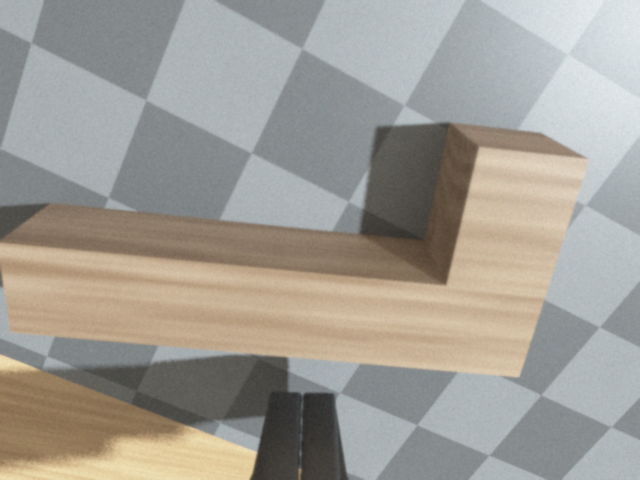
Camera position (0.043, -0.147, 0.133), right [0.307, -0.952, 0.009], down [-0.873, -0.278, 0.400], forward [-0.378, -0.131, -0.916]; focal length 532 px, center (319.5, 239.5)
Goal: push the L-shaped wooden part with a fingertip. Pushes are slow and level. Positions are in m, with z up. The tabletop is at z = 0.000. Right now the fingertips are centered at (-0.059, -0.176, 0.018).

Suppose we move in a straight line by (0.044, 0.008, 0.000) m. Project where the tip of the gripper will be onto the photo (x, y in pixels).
(322, 281)

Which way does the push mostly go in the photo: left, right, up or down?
up

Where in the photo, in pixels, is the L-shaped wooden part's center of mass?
(321, 271)

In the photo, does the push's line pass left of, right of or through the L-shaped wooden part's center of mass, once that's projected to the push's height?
Through it

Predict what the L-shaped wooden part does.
It slides along with almost no turn.

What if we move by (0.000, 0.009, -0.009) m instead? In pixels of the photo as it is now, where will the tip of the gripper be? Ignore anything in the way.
(273, 395)

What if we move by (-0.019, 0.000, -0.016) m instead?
(285, 429)
